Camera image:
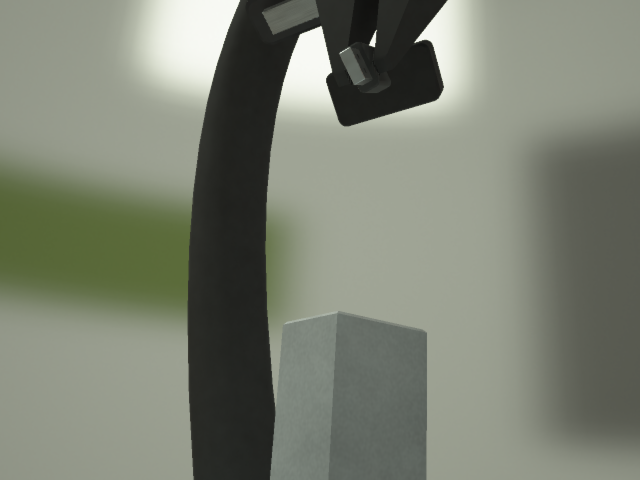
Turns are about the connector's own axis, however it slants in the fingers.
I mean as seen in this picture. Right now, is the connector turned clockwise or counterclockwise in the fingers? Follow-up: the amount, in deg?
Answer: counterclockwise, 10.5 deg
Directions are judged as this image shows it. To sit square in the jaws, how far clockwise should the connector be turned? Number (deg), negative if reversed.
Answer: 10.5
